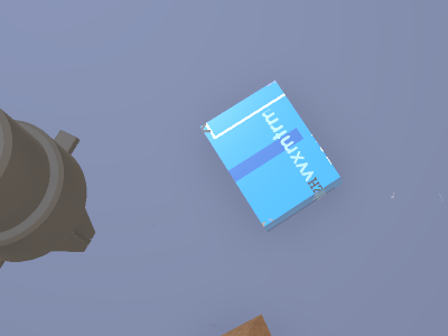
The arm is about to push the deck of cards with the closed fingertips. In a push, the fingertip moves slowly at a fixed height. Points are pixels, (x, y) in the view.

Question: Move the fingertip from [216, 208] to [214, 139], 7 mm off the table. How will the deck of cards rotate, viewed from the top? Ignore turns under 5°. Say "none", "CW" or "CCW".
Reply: CW
